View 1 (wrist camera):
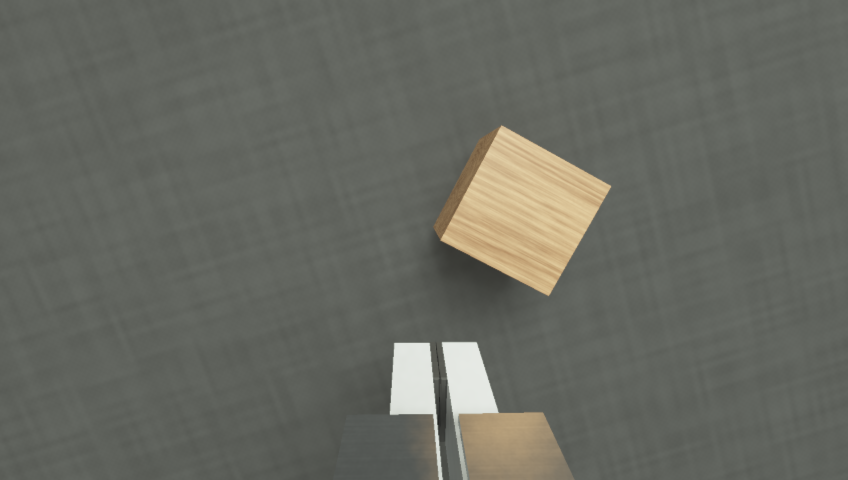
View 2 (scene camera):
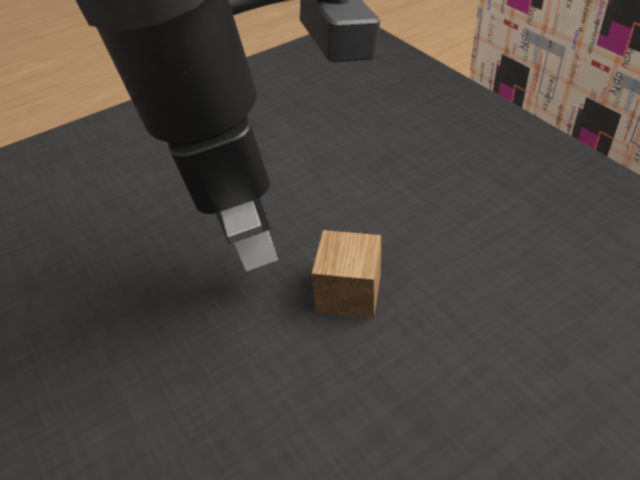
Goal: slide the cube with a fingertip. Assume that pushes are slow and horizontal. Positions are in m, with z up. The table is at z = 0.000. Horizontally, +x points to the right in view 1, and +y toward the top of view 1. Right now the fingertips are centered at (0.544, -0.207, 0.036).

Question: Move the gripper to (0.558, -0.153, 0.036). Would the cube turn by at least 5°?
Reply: Yes
